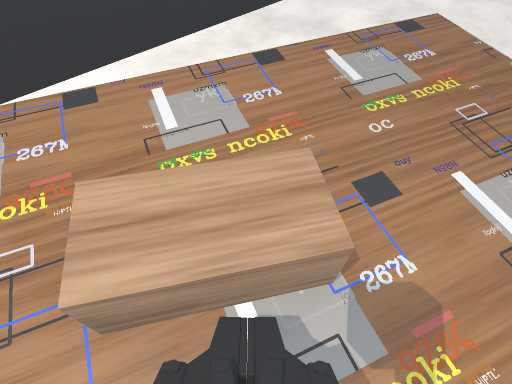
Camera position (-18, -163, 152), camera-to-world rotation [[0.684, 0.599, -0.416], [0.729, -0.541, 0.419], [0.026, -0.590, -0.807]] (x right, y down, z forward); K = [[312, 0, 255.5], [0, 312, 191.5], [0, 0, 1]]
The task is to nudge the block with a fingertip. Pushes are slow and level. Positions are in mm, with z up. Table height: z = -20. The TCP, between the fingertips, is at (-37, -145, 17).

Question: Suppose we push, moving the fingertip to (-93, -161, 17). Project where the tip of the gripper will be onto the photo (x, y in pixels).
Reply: (137, 266)

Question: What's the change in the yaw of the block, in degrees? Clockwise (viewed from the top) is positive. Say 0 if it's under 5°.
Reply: 18

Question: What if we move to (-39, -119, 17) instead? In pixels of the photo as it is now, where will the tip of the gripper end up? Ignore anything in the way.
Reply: (287, 291)

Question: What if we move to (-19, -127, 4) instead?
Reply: (305, 349)

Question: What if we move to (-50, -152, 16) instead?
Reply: (213, 327)

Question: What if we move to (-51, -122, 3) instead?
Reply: (261, 287)
